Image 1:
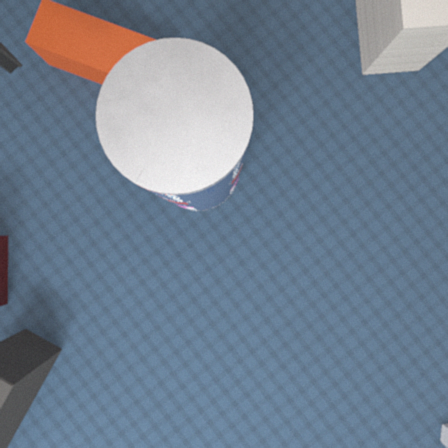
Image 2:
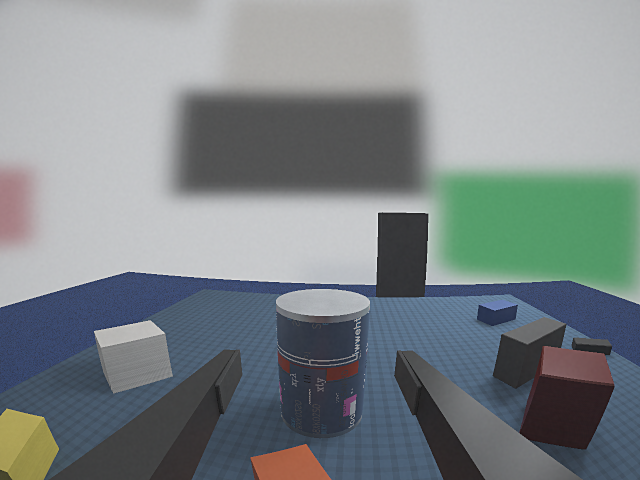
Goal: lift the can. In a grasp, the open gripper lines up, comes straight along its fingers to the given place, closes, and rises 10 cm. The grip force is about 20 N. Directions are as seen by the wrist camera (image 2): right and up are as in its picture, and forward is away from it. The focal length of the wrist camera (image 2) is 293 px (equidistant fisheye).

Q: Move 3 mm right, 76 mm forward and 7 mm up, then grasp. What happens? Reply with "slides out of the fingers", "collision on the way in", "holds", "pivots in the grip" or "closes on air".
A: holds

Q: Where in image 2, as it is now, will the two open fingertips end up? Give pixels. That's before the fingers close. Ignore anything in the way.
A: [270, 315] and [376, 315]

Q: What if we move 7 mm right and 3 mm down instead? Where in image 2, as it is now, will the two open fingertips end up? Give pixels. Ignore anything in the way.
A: [255, 367] and [408, 366]

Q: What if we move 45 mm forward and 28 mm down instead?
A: [260, 373] and [377, 373]

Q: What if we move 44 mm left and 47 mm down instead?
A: [180, 421] and [312, 435]

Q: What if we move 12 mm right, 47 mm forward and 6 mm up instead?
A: [276, 328] and [396, 327]
